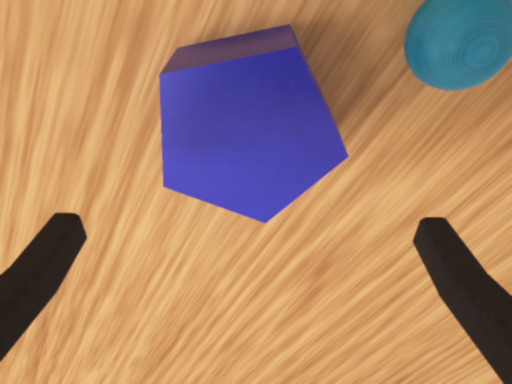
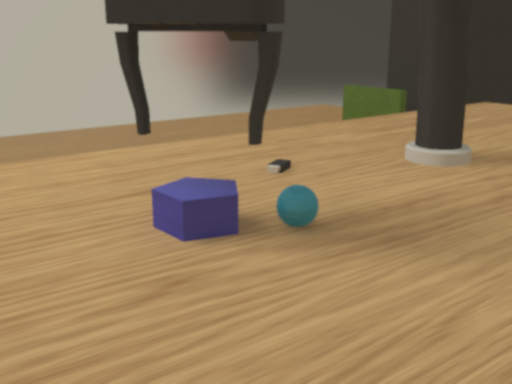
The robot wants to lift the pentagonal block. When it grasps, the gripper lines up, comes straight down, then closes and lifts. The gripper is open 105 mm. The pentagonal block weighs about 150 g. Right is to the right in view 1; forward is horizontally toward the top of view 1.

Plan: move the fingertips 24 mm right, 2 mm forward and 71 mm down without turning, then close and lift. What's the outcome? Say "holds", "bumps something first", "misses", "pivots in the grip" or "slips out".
bumps something first

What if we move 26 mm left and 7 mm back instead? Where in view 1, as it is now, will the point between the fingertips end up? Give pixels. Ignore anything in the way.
[171, 244]

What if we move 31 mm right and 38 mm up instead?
[378, 340]
